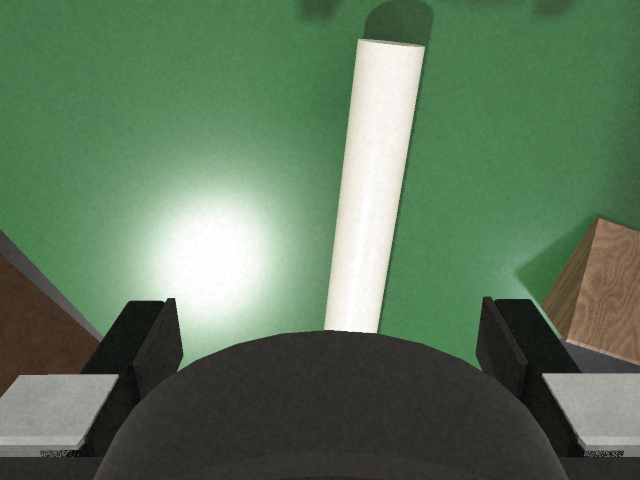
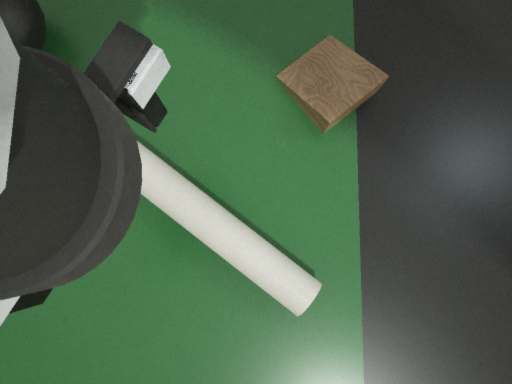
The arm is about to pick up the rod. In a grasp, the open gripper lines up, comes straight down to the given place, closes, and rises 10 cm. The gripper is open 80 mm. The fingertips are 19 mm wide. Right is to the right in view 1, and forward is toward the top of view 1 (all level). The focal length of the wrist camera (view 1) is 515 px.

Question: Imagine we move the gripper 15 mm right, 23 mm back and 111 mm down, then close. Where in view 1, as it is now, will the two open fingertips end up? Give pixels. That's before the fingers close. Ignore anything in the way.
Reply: [275, 237] and [441, 236]

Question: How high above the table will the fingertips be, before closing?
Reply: 25 mm

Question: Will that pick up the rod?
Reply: No

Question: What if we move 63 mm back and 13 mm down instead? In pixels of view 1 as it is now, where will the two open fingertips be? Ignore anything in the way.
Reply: [211, 460] and [445, 461]

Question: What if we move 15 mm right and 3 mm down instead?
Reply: [238, 321] and [531, 319]
